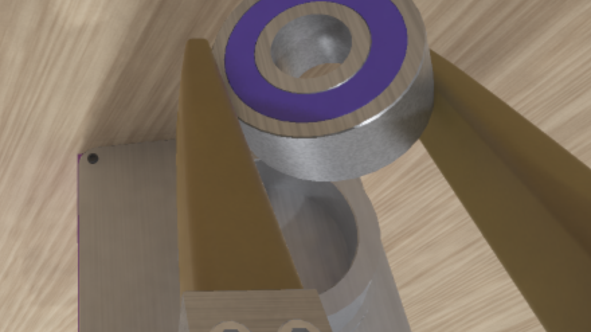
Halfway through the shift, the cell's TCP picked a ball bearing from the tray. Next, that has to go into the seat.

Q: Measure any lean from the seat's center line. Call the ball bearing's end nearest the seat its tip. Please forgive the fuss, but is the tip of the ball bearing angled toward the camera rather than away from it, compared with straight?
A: No
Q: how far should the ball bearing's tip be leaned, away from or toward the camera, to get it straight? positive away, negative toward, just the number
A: -7°
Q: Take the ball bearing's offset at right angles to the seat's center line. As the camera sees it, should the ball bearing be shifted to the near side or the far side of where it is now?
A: the near side
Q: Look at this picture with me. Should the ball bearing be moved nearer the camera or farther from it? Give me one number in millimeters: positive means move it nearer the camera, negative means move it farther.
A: +3.2 mm
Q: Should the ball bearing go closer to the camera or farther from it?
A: Closer
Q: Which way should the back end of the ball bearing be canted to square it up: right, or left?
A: It should be canted right.
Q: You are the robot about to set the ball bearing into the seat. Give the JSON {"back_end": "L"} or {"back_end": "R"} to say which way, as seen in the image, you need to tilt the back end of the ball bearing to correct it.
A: {"back_end": "R"}
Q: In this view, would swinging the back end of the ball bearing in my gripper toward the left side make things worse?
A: Yes
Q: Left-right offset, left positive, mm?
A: -7.4 mm
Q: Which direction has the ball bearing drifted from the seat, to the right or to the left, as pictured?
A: It has drifted to the right.
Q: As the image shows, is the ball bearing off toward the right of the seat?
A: Yes
